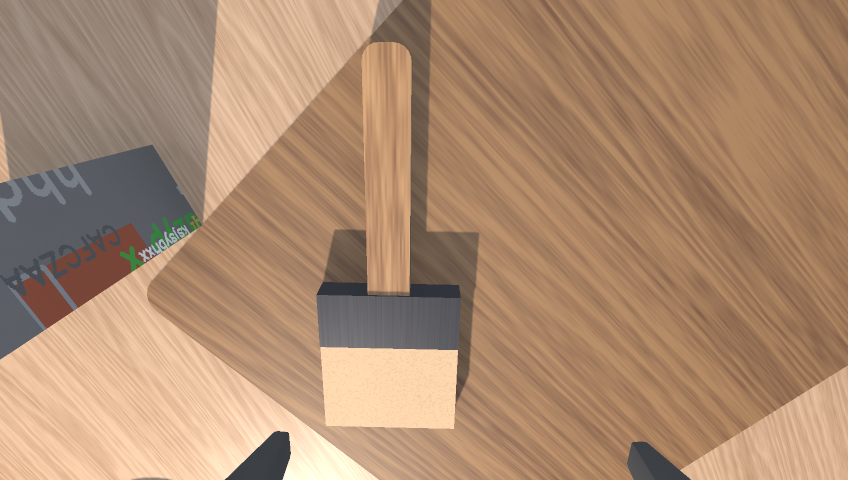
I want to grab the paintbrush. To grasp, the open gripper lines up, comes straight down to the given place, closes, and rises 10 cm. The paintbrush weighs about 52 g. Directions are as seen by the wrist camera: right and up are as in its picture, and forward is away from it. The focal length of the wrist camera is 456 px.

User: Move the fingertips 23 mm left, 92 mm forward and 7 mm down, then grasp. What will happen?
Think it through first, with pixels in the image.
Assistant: Open fingertips: [298, 366] and [484, 372]
Their height above the table: 15 mm
Way in: clear.
Between the pads: nothing. They close 3 mm short of it.
Answer: The fingers miss it, and close on air.

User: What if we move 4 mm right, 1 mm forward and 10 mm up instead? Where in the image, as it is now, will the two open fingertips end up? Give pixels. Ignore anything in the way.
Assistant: [308, 401] and [644, 410]

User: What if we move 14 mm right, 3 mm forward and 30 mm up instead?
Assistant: [347, 322] and [679, 331]

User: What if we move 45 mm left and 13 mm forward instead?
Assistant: [141, 422] and [446, 431]

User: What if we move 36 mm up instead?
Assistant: [290, 300] and [629, 309]

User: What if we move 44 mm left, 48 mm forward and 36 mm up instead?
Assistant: [204, 280] and [442, 286]

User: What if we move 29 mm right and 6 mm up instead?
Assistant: [407, 419] and [746, 429]
